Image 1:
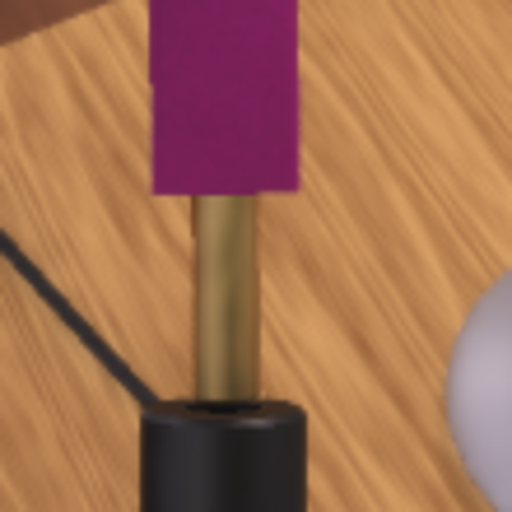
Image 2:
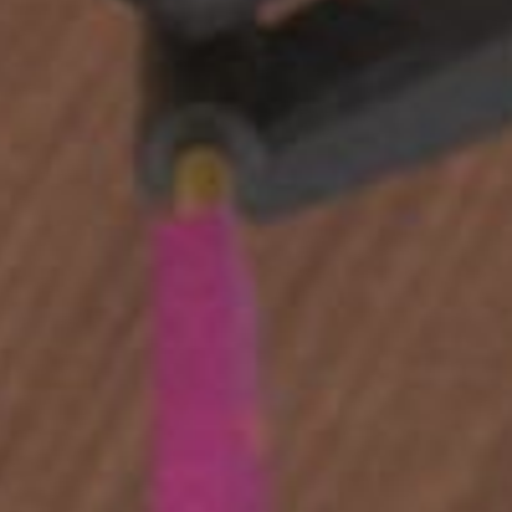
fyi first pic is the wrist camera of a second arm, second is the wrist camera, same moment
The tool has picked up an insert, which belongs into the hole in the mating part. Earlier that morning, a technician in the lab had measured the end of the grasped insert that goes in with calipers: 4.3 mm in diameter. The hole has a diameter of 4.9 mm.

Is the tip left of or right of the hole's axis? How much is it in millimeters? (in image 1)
right, 0.2 mm
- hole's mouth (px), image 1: [223, 407]
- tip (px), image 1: [226, 396]
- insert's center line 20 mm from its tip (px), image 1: [224, 83]
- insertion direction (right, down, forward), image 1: [0.00, 1.00, -0.05]
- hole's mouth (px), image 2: [201, 165]
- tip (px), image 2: [202, 167]
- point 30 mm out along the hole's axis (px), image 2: [207, 407]
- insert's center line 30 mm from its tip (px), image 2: [208, 413]
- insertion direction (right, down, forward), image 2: [-0.03, -0.45, 0.89]
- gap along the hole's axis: 0.7 mm
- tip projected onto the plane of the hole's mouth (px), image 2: [202, 162]
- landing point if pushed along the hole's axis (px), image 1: [226, 407]
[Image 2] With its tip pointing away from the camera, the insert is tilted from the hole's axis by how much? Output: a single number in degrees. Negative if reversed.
-0.4
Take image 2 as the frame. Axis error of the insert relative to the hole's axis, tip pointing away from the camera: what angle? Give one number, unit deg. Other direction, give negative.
-0.4
